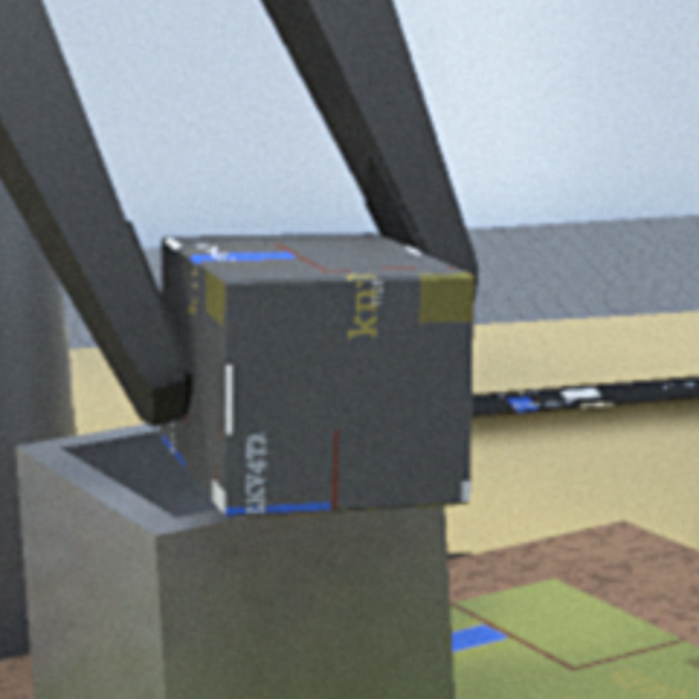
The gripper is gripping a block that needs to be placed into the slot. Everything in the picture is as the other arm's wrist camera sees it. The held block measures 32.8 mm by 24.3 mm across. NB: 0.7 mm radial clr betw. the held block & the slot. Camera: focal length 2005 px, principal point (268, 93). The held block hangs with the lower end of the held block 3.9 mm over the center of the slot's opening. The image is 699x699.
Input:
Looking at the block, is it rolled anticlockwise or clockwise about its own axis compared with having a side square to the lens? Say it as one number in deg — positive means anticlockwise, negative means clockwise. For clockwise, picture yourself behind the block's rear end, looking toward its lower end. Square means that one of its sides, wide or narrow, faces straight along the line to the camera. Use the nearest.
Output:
15.1
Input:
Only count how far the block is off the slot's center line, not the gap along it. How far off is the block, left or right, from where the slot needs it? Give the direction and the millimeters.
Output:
9.2 mm right
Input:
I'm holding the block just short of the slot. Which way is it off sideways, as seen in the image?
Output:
Right.
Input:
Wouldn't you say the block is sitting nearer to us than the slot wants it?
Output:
Yes
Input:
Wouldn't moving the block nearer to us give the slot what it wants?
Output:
No
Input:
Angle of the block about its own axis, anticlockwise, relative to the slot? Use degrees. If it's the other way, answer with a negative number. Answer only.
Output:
-12.4
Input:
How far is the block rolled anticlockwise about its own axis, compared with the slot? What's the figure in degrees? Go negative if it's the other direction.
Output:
-12.4
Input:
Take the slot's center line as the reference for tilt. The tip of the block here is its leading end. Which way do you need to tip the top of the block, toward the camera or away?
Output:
toward
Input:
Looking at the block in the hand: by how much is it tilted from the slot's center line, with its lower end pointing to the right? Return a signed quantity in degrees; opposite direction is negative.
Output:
-4.2
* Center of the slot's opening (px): (219, 460)
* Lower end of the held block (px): (305, 470)
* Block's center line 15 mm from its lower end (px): (307, 326)
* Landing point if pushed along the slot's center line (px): (307, 507)
